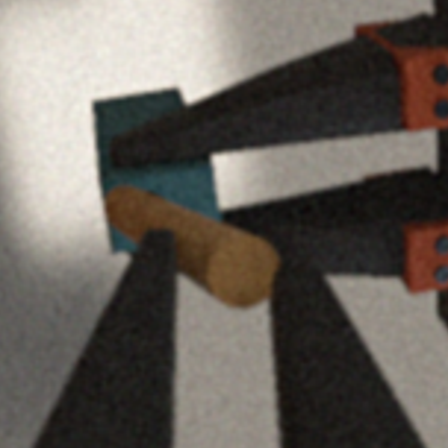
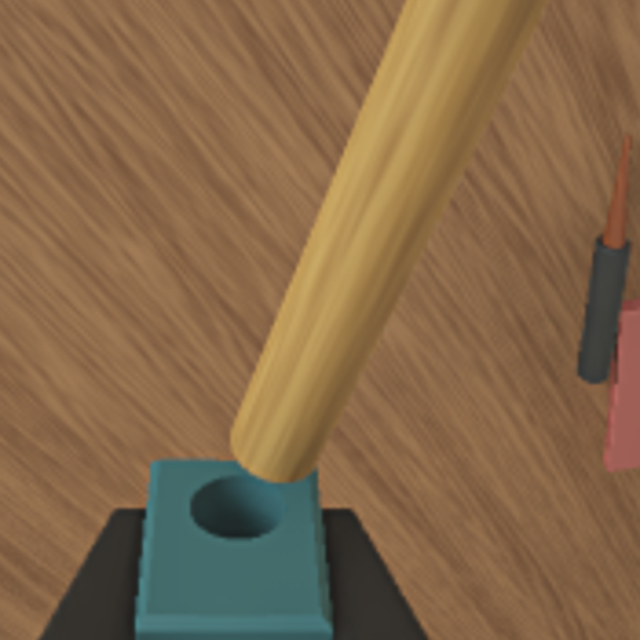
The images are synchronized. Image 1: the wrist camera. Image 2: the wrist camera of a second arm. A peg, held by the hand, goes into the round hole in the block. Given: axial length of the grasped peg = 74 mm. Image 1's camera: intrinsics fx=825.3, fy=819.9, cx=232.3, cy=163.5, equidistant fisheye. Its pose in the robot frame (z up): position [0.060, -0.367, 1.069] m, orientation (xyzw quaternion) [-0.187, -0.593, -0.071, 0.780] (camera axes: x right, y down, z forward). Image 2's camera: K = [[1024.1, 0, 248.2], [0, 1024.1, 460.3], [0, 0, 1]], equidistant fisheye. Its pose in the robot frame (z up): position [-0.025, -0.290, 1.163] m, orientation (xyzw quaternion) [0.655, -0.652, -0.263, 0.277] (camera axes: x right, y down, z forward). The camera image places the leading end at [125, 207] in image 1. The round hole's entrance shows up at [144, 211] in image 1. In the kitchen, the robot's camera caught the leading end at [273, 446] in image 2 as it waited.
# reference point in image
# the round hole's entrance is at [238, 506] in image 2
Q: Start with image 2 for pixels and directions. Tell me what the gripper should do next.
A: Tilt the peg's back end 15.4° to the left and 10.8° further from the camera, pivoting on its leading end. Shift the peg 3.7 mm to the left and 4.2 mm nearer to the camera. Then push it straight in.
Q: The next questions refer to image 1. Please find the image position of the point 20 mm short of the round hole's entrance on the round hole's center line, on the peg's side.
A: [153, 251]
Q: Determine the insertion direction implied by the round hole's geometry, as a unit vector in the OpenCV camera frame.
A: [-0.18, -0.35, 0.92]
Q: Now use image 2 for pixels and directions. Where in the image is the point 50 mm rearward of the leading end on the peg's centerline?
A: [460, 37]
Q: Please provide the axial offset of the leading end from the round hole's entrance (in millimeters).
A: 4.9 mm
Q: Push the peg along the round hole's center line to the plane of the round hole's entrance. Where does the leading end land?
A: [272, 482]
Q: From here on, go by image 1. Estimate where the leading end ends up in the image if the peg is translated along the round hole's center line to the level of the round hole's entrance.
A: [123, 198]
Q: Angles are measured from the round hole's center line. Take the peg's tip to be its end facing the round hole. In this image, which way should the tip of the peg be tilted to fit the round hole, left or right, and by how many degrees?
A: Right, 11.1 degrees
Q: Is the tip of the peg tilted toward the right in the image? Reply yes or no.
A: no
